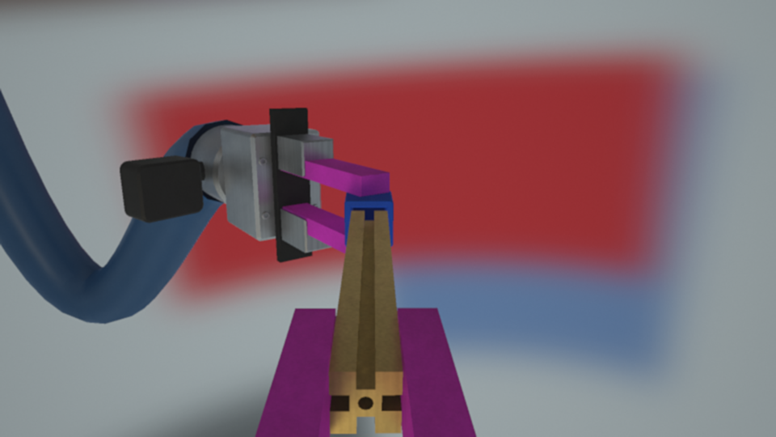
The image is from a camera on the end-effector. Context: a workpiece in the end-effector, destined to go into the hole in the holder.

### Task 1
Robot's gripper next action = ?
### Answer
Tilt the workpiece's rear end 2.0 degrees toward the camera, pivoting on its tip. Shift the workpiece 5.8 mm away from the camera. Then slide it straight in.
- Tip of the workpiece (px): (369, 228)
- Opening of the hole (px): (369, 224)
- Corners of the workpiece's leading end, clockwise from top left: (351, 210), (387, 210), (387, 244), (351, 244)
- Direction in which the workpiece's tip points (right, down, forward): [-0.03, -0.30, 0.95]
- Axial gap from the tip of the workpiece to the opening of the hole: 25.8 mm
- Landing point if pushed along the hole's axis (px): (369, 212)
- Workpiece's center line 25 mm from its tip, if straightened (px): (369, 246)
